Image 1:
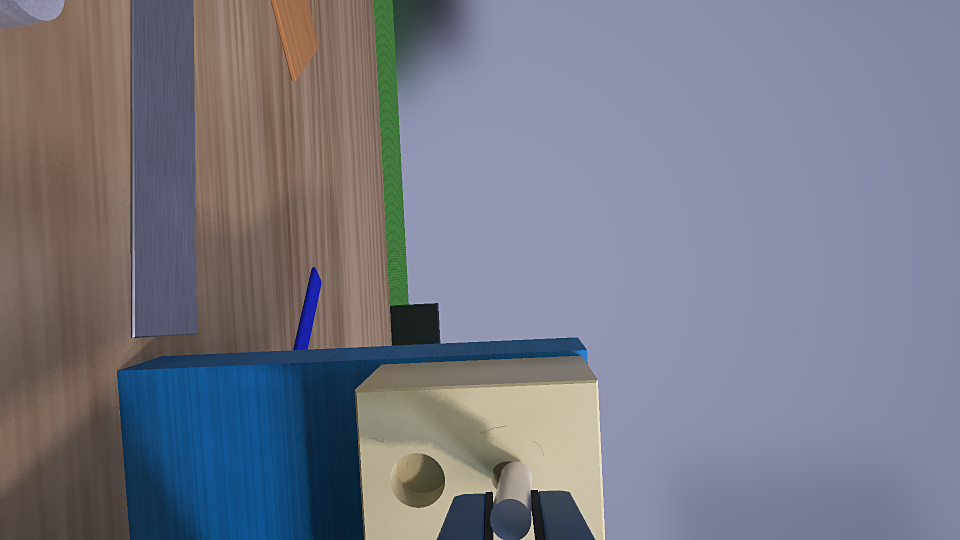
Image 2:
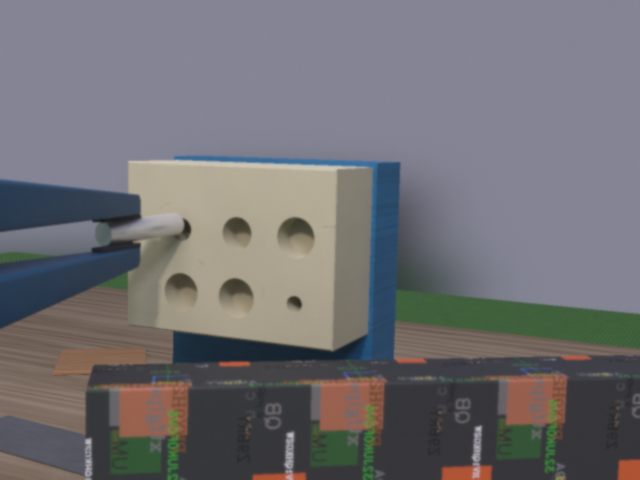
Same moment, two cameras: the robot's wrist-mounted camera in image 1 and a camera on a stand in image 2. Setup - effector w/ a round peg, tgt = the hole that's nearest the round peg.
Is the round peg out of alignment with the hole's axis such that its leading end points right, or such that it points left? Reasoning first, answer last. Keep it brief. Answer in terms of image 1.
Leading end at (516, 478)
30 mm back along its center line: (511, 511)
If it were straight, that would be at (517, 533)
The difference has a component of 5.8 px left
At about 4.79 px/mm, that's 5.8 / 4.79 = 1.2 mm
Its back end leans asin(1.2 / 30) = 2° that way, so its leading end points right
Final answer: Right

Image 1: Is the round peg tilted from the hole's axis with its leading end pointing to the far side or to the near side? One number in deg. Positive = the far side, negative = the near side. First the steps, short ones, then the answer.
Leading end at (516, 478)
30 mm back along its center line: (511, 511)
If it were straight, that would be at (517, 533)
The difference has a component of 21.5 px to the near side
At about 4.7 px/mm, that's 21.5 / 4.7 = 4.6 mm
Its back end leans asin(4.6 / 30) = 9° that way, so its leading end points to the far side
Final answer: 9

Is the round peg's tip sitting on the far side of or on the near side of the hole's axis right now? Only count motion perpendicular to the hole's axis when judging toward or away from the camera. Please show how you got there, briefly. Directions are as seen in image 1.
Image 1: leading end at (516, 478), hole at (507, 477)
Image 2: leading end at (175, 223), hole at (181, 229)
Let g be the gap along the axis, d the offset away from image 1's camera, and s the offset to the right in image 1
s ≈ 2.3 mm
In image 1 it looks 0.1 mm out along the axis: 0.36 g + 0.93 d - 0.02 s = 0.1
In image 2 it looks 1.9 mm out along the axis: 0.55 g - 0.82 d - 0.18 s = 1.9
Solving: g = 2.8 mm, d = -0.9 mm
Final answer: Near side

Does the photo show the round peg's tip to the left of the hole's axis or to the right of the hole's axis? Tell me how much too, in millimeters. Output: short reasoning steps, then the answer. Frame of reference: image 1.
Leading end at (516, 478), hole at (507, 477)
Gap along the axis ≈ 2.8 mm
Pushed straight in, it lands at (516, 473)
Its miss has a component of 8.6 px right
Scale that way ≈ 3.8 px/mm
Offset = 8.6 / 3.8 = 2.3 mm
Final answer: Right, 2.3 mm
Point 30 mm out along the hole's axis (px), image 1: (507, 531)
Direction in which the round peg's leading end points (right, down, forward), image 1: [0.09, 0.11, 0.99]
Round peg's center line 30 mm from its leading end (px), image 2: (116, 232)
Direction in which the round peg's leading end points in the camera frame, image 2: [0.55, -0.11, 0.83]
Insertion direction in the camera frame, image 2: [0.41, -0.09, 0.91]
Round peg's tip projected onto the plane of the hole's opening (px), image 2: (179, 223)

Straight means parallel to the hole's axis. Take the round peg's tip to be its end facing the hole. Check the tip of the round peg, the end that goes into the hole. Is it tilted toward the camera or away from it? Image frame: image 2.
Toward the camera
